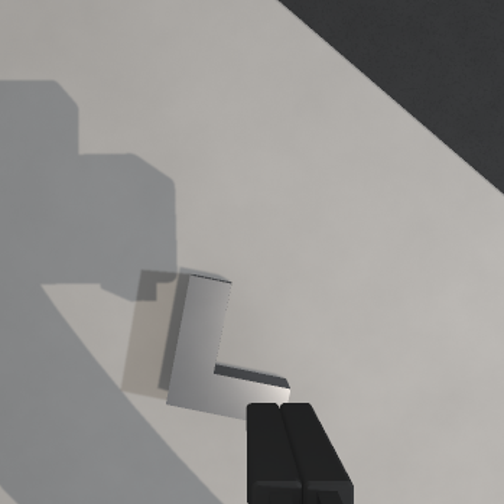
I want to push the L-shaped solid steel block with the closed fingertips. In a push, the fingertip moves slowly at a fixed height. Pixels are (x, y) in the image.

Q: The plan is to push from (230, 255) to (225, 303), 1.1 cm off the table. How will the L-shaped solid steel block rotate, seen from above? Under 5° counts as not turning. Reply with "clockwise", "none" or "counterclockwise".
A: none

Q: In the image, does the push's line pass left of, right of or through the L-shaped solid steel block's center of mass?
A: Through it

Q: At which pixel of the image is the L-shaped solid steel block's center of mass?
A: (217, 361)

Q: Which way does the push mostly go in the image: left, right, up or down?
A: down
